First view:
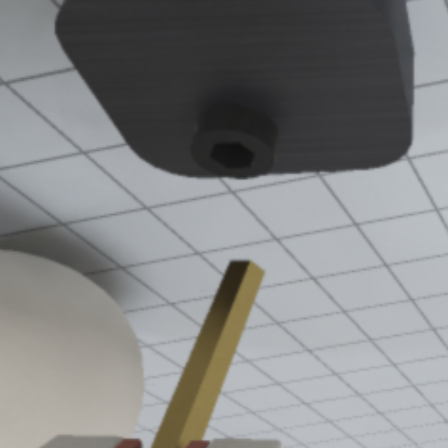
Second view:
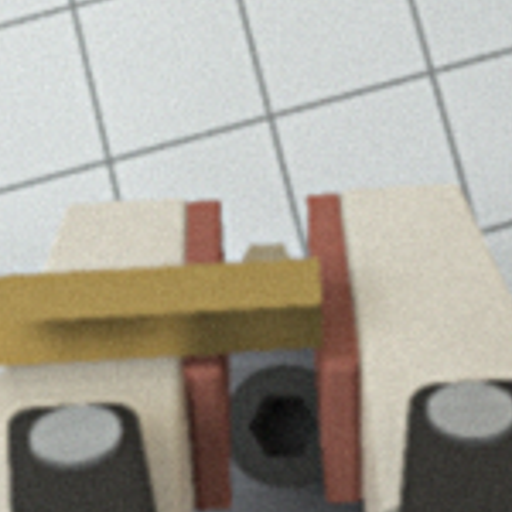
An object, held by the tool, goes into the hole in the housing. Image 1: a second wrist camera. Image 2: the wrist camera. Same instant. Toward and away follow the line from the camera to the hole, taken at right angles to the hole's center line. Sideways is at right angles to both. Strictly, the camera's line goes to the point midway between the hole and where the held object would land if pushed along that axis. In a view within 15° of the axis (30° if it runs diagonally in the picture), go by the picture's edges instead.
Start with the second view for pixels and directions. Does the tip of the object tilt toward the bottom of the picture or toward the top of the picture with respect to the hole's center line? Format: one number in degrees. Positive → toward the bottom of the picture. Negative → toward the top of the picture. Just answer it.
-8.7
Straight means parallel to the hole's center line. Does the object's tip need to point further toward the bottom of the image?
Yes
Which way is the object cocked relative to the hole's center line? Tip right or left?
Left
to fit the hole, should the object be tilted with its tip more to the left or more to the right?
right
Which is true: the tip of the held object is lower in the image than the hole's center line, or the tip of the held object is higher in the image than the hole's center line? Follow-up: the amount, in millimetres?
12 mm higher
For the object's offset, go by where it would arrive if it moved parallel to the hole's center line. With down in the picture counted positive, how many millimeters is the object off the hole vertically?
-12 mm
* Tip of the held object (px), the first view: (246, 269)
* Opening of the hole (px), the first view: (233, 155)
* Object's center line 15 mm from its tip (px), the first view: (210, 357)
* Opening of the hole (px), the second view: (283, 425)
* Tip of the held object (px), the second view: (267, 273)
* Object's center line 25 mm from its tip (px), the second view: (268, 286)
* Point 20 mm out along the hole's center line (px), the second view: (255, 418)
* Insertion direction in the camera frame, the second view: [0.08, 0.23, 0.97]
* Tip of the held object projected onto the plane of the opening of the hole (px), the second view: (282, 287)
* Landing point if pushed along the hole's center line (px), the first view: (256, 206)
